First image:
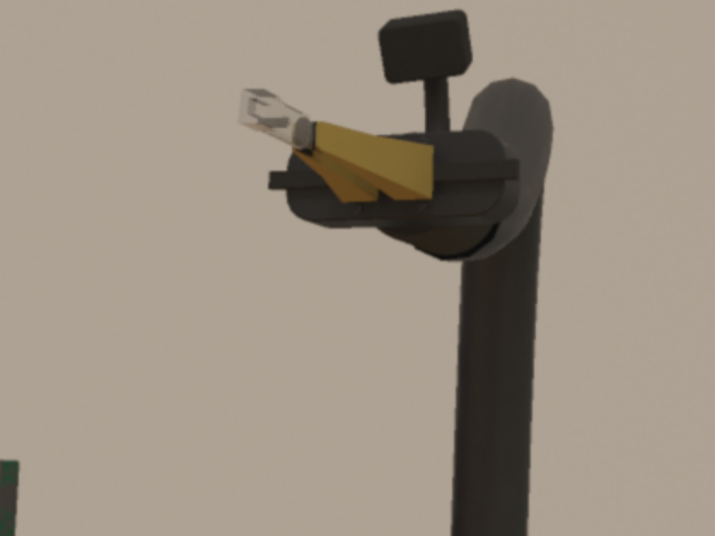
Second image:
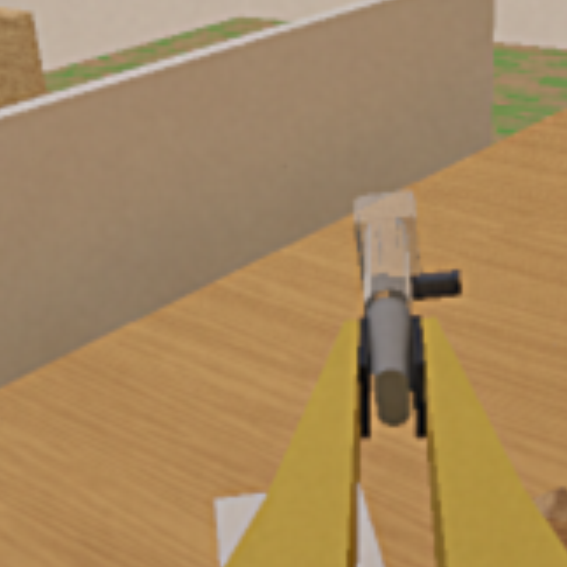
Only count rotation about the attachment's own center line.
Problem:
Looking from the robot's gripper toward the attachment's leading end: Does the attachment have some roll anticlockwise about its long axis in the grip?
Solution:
yes

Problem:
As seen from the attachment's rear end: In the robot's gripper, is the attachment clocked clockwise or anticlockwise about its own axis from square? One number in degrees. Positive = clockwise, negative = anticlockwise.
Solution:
-5

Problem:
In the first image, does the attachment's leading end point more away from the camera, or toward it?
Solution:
toward
